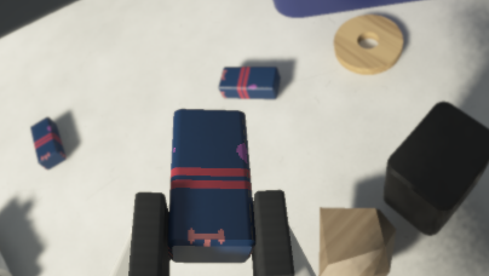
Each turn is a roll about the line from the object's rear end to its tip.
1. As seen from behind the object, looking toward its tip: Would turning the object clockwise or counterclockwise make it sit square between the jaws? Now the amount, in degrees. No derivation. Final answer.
4 degrees counterclockwise
